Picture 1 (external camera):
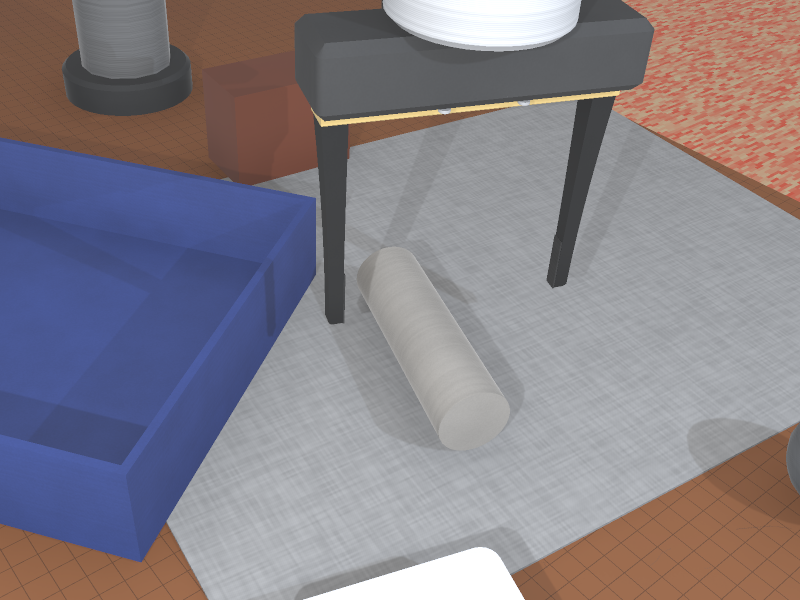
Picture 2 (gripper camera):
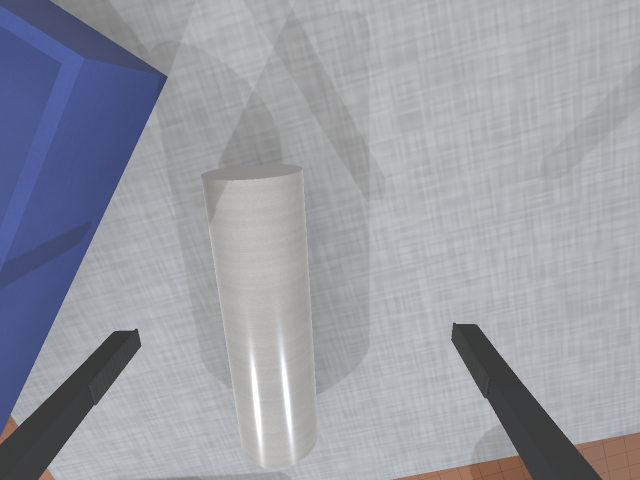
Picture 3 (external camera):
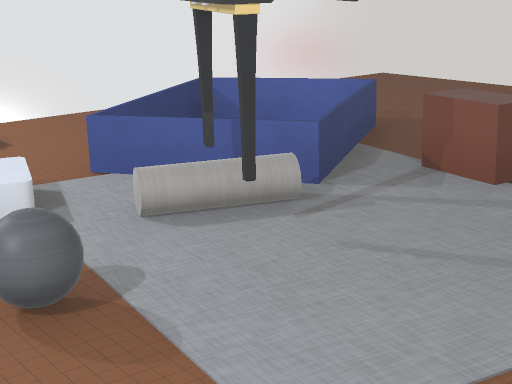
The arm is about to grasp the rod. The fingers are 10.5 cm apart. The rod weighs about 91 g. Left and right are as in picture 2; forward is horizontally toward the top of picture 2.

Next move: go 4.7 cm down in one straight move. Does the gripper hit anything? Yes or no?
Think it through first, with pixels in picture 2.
Path of the gripper's tip: (295, 334) to (301, 275)
Height above the table: 3.5 cm to -1.2 cm
After 3.5 cm, a finger hits the table at (426, 277).
Answer: Yes
